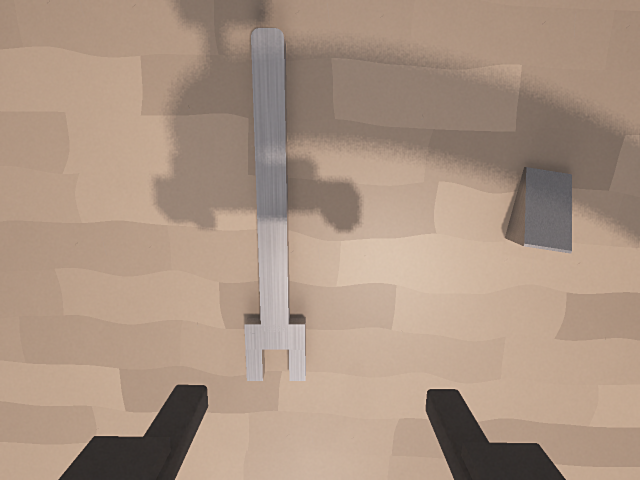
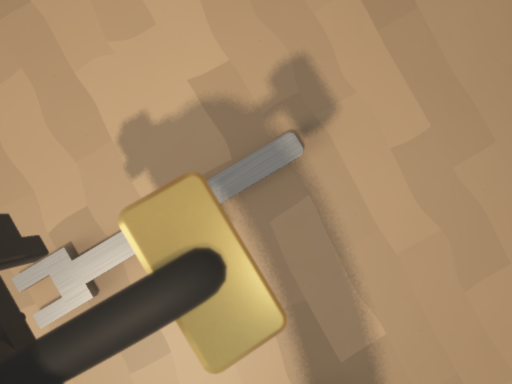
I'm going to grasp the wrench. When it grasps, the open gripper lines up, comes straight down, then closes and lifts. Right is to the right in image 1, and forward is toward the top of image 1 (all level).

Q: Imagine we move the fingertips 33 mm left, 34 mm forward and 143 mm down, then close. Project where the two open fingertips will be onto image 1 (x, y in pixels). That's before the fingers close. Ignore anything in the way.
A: (220, 235) and (332, 237)

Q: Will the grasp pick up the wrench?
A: Yes

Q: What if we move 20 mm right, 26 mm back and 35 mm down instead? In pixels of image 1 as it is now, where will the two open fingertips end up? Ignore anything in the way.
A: (272, 397) and (442, 400)

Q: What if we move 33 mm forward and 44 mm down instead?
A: (230, 280) and (404, 283)

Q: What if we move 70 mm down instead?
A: (244, 319) and (391, 322)

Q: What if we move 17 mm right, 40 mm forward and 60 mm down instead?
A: (269, 258) and (430, 261)

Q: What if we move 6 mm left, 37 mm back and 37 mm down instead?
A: (224, 412) and (389, 415)

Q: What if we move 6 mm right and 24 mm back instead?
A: (225, 449) and (435, 452)

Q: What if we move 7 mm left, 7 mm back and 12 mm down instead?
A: (200, 393) and (400, 397)

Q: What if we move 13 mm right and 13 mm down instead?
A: (247, 377) and (447, 381)
